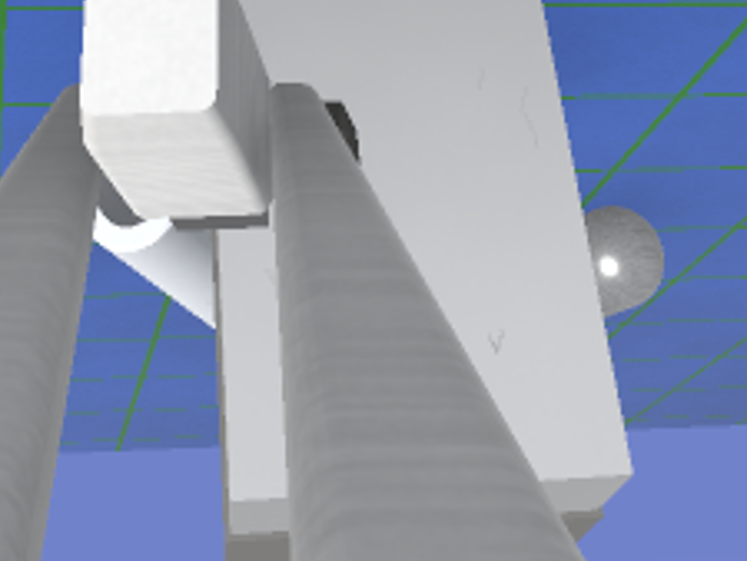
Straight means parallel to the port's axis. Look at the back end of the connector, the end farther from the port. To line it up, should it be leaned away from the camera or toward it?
Away
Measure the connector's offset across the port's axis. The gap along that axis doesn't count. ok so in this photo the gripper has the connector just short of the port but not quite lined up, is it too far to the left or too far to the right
too far to the left
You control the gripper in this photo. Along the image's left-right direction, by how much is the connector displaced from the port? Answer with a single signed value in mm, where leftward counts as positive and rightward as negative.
+8 mm
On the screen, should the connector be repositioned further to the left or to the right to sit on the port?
It should be repositioned further to the right.
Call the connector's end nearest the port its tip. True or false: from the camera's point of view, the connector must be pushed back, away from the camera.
True
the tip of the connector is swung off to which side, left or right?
right
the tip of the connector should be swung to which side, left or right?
left
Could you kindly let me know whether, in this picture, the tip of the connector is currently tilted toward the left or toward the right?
The tip is tilted toward the right.
